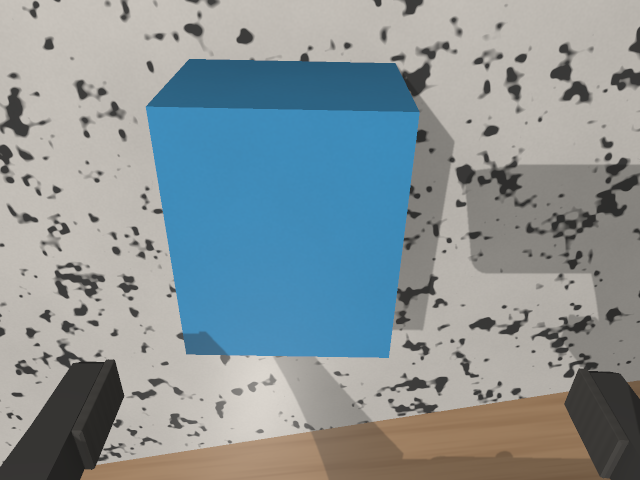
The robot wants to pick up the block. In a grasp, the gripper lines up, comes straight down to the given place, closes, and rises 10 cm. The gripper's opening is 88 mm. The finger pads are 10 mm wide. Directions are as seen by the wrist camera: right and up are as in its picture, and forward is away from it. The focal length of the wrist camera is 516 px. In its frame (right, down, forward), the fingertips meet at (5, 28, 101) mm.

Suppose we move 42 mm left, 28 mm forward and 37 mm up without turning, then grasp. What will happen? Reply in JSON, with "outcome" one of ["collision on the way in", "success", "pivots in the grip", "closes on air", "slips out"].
{"outcome": "collision on the way in"}
